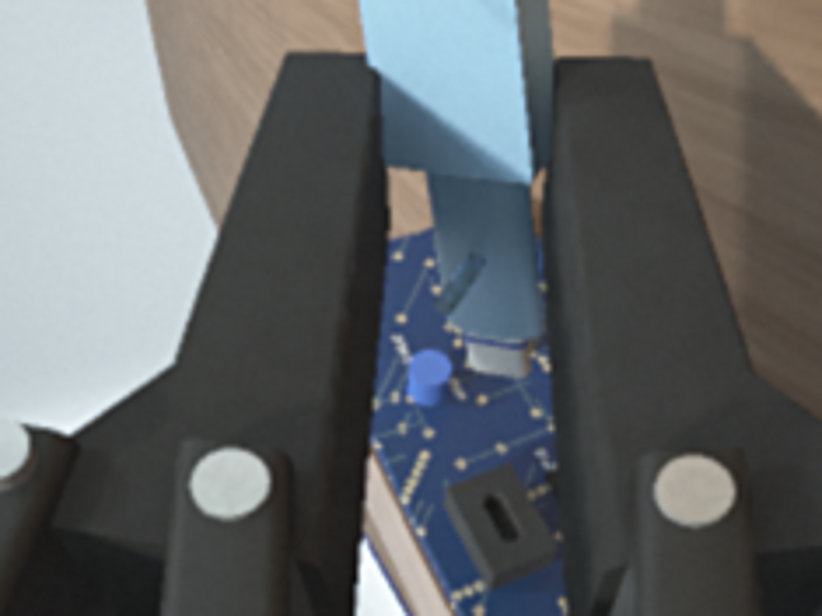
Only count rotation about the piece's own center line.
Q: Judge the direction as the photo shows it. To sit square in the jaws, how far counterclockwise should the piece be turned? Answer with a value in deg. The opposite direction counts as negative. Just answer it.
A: 23
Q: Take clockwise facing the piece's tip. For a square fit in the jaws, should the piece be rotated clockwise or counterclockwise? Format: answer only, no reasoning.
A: clockwise
